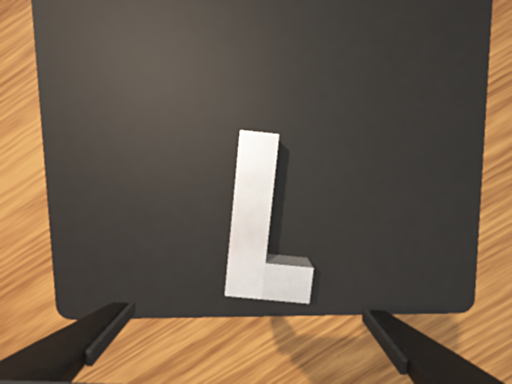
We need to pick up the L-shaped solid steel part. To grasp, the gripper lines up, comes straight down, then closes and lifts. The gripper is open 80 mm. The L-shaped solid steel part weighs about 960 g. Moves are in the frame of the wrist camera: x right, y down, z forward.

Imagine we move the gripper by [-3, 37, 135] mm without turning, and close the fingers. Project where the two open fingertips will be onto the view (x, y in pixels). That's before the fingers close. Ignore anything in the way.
[202, 283] and [295, 285]

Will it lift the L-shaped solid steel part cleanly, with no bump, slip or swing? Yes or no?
No

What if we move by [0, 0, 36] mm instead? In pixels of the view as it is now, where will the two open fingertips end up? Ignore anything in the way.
[169, 275] and [332, 280]

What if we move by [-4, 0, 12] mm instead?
[140, 295] and [340, 301]

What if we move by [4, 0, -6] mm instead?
[140, 316] and [382, 323]

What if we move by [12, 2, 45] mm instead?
[197, 274] and [350, 279]

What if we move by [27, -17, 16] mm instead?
[219, 249] and [411, 256]

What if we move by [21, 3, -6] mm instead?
[190, 324] and [430, 331]
